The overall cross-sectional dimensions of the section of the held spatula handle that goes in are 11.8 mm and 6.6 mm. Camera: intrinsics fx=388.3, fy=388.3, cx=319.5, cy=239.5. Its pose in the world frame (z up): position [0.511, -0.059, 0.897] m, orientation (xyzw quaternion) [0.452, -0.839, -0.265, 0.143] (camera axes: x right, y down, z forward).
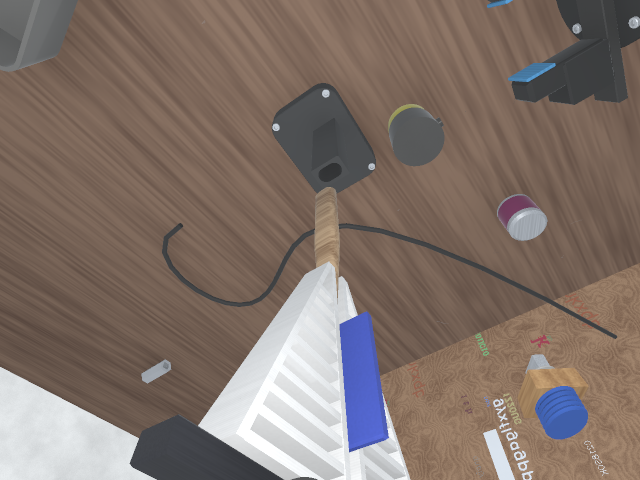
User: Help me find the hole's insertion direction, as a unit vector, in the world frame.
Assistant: [0.00, 0.00, -1.00]
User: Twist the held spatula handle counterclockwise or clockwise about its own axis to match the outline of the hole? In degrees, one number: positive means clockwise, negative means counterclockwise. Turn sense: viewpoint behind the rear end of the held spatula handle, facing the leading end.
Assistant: 1
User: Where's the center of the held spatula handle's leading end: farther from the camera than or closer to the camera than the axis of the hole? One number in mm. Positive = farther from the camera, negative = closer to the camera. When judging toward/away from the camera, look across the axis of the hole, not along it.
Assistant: 3.8
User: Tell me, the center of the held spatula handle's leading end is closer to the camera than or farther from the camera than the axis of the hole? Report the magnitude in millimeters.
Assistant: Farther, 3.8 mm
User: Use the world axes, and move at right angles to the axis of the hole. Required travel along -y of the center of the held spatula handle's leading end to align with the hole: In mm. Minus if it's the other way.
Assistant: 4.3
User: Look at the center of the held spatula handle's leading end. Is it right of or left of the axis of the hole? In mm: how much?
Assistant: Left, 2.8 mm
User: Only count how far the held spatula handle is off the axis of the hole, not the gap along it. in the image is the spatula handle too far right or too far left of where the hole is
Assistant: too far left
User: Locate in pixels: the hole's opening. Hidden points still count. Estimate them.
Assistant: (330, 172)
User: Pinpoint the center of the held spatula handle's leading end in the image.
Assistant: (325, 191)
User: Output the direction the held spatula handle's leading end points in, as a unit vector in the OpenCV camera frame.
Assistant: [0.00, -0.57, 0.82]
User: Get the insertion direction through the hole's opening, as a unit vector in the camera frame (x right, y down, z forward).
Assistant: [0.00, -0.57, 0.82]
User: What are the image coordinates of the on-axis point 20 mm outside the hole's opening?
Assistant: (331, 189)
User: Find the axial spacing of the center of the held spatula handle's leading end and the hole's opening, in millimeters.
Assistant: 15.2 mm
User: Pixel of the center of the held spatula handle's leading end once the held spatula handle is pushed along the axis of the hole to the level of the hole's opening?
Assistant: (325, 178)
